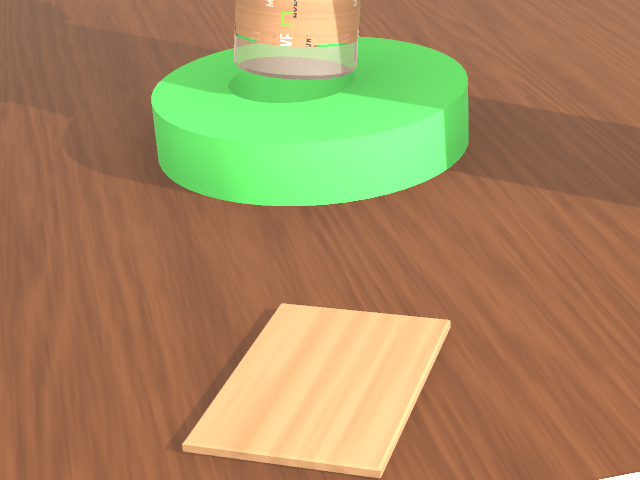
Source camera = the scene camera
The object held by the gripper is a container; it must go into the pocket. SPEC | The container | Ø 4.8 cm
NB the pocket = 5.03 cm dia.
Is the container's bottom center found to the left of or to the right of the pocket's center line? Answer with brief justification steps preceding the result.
Bottom at (295, 67), pocket at (291, 81)
Gap along the axis ≈ 6.3 mm
Pushed straight in, it lands at (296, 83)
Its miss has a component of 4.3 px to the right
Scale that way ≈ 2.54 px/mm
Offset = 4.3 / 2.54 = 1.7 mm
Answer: Right
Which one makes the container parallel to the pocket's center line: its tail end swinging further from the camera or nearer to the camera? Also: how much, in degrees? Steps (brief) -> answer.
Bottom at (295, 67)
20 mm back along its center line: (297, 16)
If it were straight, that would be at (291, 18)
The difference has a component of 1.7 px further from the camera
At about 0.74 px/mm, that's 1.7 / 0.74 = 2.3 mm
Its tail end leans asin(2.3 / 20) = 7° that way, so its bottom points nearer to the camera
Answer: 7 degrees nearer
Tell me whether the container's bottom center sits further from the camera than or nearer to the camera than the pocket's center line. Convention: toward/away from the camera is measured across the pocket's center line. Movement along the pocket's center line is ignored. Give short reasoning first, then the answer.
Bottom at (295, 67), pocket at (291, 81)
Gap along the axis ≈ 6.3 mm
Pushed straight in, it lands at (296, 83)
Its miss has a component of 2.4 px nearer to the camera
Scale that way ≈ 0.83 px/mm
Offset = 2.4 / 0.83 = 2.9 mm
Answer: Nearer
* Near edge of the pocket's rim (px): (293, 102)
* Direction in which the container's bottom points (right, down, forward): [-0.05, 0.95, 0.32]
